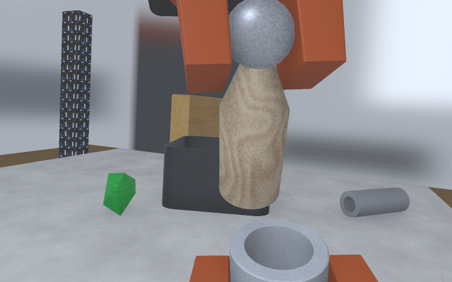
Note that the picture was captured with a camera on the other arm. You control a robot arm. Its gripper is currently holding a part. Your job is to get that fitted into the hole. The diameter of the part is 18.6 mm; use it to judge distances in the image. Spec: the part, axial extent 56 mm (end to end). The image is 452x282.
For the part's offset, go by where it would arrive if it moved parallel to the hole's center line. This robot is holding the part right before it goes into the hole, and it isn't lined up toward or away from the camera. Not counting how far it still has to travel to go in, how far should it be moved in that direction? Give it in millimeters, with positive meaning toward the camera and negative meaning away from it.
+11.3 mm
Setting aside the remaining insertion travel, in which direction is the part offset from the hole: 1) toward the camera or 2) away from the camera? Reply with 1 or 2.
2
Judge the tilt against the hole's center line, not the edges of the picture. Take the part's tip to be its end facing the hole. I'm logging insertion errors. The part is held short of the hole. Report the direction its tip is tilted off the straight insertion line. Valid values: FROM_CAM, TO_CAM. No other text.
FROM_CAM
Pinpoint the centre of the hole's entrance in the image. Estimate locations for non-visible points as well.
(278, 245)
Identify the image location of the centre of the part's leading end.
(249, 188)
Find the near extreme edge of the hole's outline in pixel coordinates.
(279, 269)
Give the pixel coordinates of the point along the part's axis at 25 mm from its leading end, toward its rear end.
(253, 118)
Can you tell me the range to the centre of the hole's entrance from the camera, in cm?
9.6 cm
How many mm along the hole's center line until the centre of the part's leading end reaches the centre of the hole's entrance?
11.6 mm
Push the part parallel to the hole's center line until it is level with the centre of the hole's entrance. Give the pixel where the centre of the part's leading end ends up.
(249, 221)
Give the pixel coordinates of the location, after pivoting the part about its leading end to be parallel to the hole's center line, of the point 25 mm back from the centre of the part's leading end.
(248, 110)
